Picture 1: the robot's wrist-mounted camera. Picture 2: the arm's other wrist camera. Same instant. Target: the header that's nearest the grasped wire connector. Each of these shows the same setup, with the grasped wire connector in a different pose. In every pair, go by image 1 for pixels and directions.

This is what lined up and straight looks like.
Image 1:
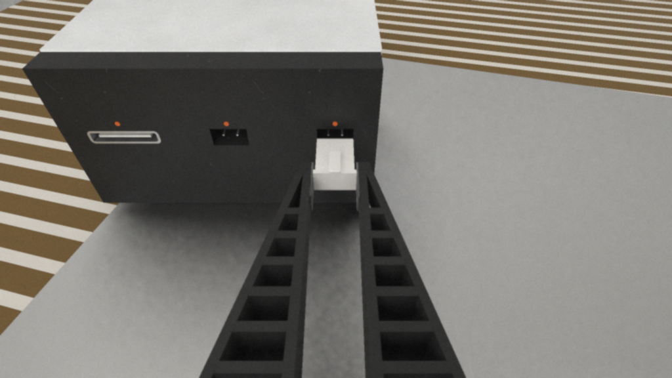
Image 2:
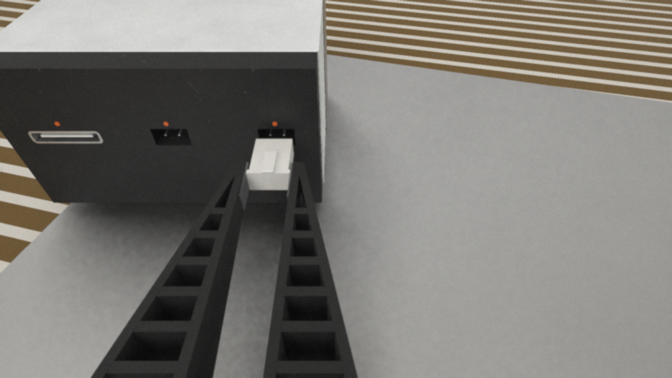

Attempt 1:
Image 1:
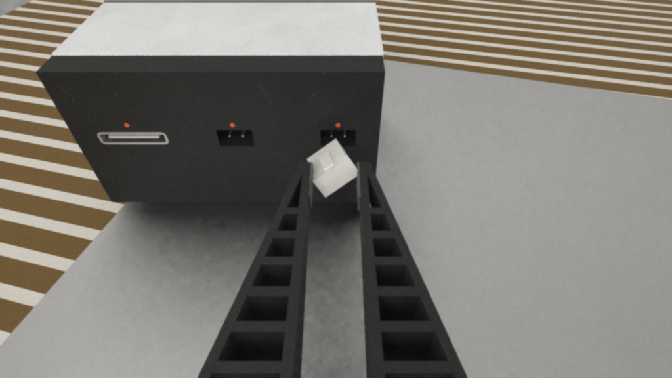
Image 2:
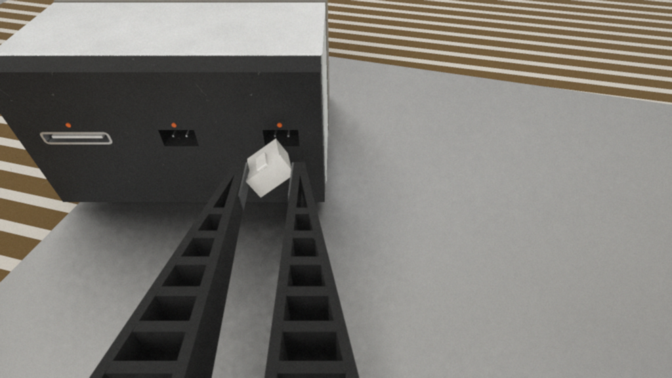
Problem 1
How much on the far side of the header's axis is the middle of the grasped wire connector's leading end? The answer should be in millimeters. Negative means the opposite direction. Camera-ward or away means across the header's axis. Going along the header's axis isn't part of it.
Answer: 1.0
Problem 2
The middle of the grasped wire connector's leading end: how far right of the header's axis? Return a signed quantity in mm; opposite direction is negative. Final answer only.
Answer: -4.9
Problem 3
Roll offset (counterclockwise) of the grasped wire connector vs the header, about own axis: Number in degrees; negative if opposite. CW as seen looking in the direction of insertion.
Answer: 31
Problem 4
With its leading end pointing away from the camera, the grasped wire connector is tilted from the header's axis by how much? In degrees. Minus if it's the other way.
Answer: 18
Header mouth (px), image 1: (338, 138)
